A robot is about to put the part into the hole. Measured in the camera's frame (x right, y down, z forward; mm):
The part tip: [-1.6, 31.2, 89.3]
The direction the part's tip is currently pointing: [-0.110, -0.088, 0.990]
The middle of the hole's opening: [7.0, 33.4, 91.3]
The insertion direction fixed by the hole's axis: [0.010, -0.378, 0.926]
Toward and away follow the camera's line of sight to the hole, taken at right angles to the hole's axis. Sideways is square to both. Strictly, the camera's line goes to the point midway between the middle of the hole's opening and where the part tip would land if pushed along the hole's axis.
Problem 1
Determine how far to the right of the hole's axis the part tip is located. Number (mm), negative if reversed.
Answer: -8.5

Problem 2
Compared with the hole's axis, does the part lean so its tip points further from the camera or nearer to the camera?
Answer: Further

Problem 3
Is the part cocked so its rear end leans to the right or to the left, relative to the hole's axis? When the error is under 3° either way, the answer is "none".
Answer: Right

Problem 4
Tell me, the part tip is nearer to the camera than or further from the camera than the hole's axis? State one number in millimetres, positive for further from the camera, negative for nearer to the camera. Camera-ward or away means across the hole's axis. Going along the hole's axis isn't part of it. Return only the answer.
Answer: -3.1
